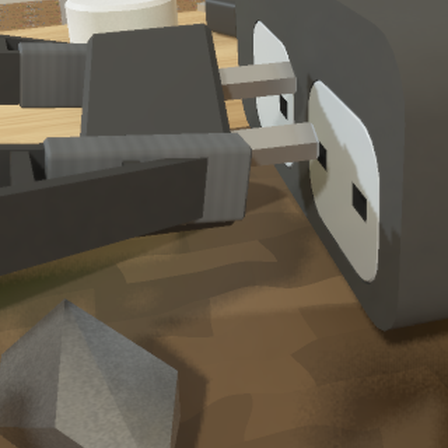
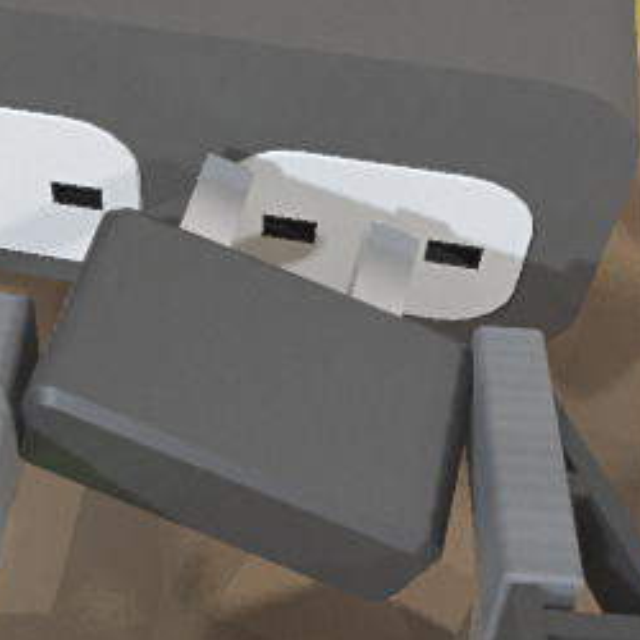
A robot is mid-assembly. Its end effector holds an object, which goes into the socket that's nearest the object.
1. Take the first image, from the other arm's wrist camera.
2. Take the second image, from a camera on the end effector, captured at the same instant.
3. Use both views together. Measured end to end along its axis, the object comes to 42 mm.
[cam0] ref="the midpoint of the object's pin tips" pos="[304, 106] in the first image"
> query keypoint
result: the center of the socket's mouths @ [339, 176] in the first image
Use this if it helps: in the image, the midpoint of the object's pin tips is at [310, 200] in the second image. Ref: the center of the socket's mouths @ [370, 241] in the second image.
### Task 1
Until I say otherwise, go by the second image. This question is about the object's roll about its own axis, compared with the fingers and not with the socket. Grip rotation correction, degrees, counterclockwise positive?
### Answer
+14°
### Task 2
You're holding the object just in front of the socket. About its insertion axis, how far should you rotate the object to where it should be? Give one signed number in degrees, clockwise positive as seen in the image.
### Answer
-14°
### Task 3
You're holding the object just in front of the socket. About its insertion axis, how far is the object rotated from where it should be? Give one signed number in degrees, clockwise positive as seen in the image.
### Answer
+14°
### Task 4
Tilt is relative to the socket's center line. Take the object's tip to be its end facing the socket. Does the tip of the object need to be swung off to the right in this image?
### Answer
No.
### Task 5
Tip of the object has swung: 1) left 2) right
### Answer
2
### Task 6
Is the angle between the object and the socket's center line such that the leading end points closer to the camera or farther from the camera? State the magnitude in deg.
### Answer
closer, 1°
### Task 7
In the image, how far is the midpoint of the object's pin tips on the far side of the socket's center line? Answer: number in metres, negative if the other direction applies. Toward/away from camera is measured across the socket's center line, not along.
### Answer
-0.0123
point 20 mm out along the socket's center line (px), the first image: [239, 191]
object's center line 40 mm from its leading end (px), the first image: [101, 128]
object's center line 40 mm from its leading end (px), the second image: [219, 488]
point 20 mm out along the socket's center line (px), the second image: [353, 370]
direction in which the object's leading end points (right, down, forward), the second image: [0.30, -0.74, 0.60]
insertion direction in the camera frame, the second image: [0.20, -0.74, 0.64]
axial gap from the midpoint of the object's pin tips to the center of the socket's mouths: 0.0043 m
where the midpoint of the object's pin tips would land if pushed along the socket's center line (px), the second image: [315, 174]
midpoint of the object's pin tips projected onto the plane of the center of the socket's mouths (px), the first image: [325, 104]
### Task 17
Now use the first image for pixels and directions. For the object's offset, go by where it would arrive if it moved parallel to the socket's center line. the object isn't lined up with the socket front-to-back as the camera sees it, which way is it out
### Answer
back, away from the camera
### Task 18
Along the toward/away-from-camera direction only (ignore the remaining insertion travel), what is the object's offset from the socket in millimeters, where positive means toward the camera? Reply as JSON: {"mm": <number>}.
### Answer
{"mm": -2.3}
